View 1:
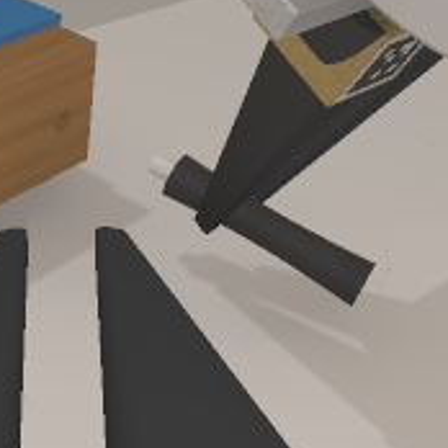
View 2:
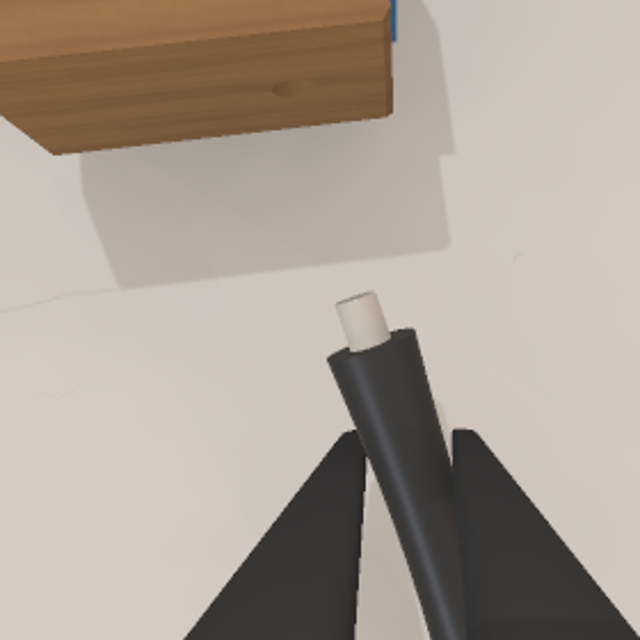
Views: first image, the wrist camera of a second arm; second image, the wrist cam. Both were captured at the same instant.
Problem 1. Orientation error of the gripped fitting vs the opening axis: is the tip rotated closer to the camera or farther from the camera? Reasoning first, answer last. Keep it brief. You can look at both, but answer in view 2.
If it were straight, the gripped fitting would be seen about 82° from end-on
It's seen about 95° from end-on
Its rear end leans 95 - 82 = 13° farther from the camera, so its tip points closer to the camera
=> closer
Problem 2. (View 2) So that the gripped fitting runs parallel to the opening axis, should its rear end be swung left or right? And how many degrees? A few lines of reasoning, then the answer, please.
Tip at (354, 297)
30 mm back along its center line: (447, 568)
If it were straight, that would be at (391, 603)
The difference has a component of 62.8 px right
At about 9.95 px/mm, that's 62.8 / 9.95 = 6.3 mm
Its rear end leans asin(6.3 / 30) = 12° that way, so its tip points left
=> left, 12 degrees
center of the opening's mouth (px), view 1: (62, 121)
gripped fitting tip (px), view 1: (154, 162)
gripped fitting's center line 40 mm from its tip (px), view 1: (329, 265)
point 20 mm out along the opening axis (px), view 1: (136, 157)
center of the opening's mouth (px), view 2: (294, 88)
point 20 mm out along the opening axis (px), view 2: (317, 280)
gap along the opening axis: 22.0 mm
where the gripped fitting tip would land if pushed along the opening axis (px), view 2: (329, 89)
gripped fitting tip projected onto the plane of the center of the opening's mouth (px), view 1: (73, 122)
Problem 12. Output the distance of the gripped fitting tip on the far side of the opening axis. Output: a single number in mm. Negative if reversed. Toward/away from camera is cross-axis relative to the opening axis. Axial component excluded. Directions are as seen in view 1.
3.7
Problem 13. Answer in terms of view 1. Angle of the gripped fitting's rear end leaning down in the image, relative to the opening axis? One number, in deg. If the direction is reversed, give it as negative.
4
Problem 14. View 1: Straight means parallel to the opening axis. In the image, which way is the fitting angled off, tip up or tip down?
Tip up
